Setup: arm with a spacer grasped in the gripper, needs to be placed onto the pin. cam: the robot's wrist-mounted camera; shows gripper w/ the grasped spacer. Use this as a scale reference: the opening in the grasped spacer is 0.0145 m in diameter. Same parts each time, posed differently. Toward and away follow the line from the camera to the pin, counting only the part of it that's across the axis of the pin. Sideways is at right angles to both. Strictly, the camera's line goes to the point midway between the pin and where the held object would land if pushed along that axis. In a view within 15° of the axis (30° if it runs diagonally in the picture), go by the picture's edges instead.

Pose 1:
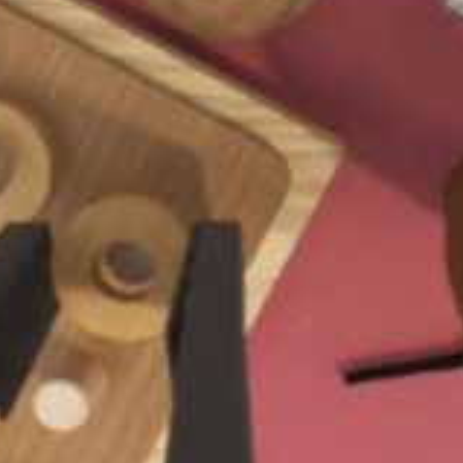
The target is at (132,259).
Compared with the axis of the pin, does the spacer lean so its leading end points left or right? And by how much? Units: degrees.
left, 3°
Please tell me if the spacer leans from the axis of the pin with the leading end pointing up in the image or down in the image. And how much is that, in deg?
0°
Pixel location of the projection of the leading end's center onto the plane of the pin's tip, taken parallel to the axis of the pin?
(132,260)

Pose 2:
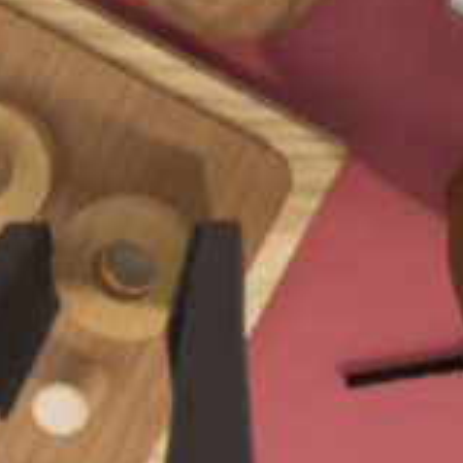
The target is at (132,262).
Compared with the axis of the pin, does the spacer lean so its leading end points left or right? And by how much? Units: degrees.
0°
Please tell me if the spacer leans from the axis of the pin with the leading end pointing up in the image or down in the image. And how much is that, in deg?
0°
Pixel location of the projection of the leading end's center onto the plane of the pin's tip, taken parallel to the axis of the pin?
(132,262)

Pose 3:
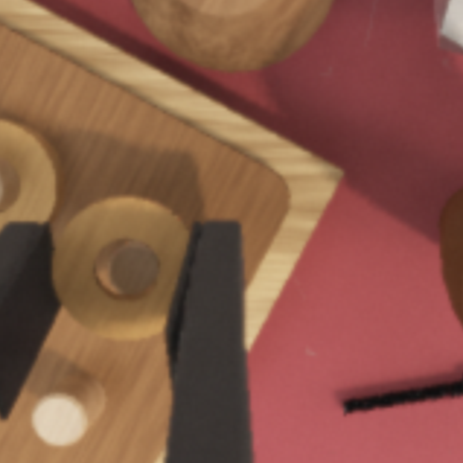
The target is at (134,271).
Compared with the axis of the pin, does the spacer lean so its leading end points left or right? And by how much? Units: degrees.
left, 12°
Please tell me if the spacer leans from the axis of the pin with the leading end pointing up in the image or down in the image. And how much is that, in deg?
up, 1°
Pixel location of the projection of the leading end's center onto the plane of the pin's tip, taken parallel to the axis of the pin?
(133,260)

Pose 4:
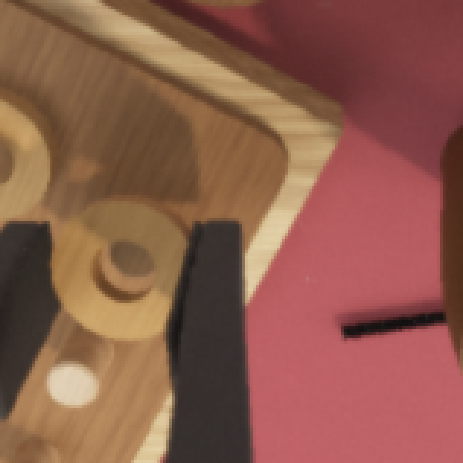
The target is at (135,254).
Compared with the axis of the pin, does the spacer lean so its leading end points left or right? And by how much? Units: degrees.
right, 5°
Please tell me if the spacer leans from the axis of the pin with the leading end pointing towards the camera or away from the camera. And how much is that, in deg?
away, 10°
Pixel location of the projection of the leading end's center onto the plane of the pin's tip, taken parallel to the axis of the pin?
(138,249)

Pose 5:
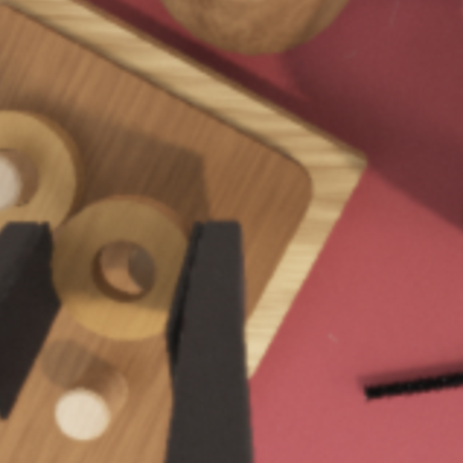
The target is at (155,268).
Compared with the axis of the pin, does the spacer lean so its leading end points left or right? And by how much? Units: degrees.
left, 1°
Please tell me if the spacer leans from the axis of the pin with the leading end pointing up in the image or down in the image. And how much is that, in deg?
up, 2°
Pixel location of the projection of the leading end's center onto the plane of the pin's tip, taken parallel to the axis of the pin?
(135,259)

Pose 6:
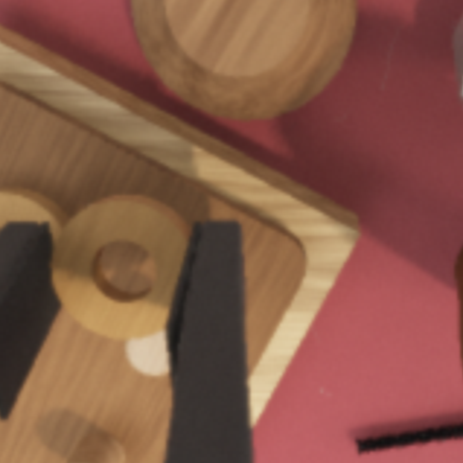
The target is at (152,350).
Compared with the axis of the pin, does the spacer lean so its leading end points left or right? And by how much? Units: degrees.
0°
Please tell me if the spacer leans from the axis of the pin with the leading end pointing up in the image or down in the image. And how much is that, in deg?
0°
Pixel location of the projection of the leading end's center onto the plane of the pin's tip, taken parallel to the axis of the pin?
(132,262)

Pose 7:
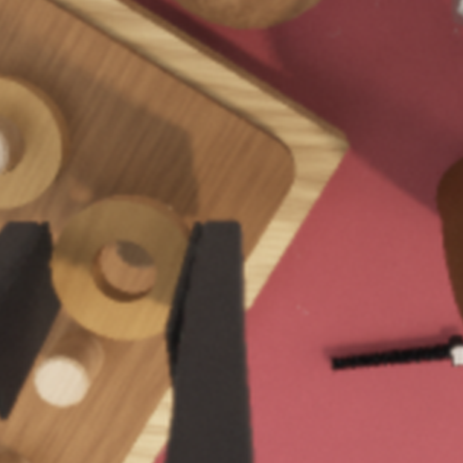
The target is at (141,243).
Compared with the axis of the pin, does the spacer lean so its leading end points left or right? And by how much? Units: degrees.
right, 2°
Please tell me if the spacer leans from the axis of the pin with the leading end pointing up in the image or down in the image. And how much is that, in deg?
down, 2°
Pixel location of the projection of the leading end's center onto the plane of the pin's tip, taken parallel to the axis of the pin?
(137,253)

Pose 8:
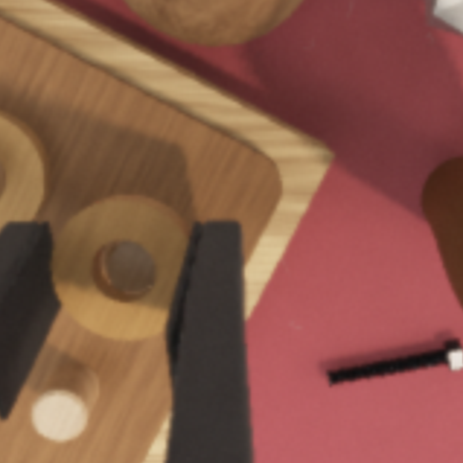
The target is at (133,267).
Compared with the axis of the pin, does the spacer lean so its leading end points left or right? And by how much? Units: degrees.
right, 5°
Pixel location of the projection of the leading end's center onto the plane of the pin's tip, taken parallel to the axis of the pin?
(132,260)
